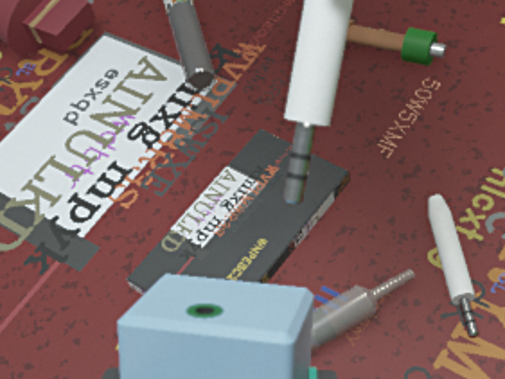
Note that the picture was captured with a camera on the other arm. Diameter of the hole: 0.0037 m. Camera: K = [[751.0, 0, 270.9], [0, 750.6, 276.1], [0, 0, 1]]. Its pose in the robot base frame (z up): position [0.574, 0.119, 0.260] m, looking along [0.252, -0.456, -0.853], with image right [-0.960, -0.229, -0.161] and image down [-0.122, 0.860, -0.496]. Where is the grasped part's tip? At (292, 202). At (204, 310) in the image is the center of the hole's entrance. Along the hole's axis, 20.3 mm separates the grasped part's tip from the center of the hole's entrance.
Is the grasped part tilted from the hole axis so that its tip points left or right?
Left
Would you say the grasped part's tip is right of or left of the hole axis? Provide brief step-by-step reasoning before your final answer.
Tip at (292, 202), hole at (204, 310)
Gap along the axis ≈ 20.3 mm
Pushed straight in, it lands at (288, 309)
Its miss has a component of 83.4 px right
Scale that way ≈ 5.46 px/mm
Offset = 83.4 / 5.46 = 15.3 mm
Answer: Right
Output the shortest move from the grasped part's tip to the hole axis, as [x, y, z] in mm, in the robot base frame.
[14.2, 4.4, 3.8]
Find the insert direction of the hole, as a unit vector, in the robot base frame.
[0.00, 0.65, -0.76]
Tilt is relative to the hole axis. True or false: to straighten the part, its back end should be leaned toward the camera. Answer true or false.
true
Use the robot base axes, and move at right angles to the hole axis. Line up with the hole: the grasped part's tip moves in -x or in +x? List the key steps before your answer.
Move right ≈ -15.3 mm, along [-0.95, -0.23, -0.20]
Move away from the camera ≈ -1.3 mm, along [0.30, -0.72, -0.62]
x: -15.3 × -0.95 + -1.3 × 0.3 = 14.1 mm
Answer: +x
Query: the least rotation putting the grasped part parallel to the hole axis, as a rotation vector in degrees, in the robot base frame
[-9, 5, 4]
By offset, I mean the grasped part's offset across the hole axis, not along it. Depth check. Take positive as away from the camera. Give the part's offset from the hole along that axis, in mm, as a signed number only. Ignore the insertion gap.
+1.3
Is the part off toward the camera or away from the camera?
away from the camera
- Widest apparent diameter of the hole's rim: 20 px
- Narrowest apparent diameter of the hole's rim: 8 px
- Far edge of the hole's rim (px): (205, 306)
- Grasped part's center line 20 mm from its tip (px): (313, 86)
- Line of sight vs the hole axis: 67 deg
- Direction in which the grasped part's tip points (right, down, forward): [-0.17, 0.96, 0.22]
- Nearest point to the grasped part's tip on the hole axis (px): (204, 202)
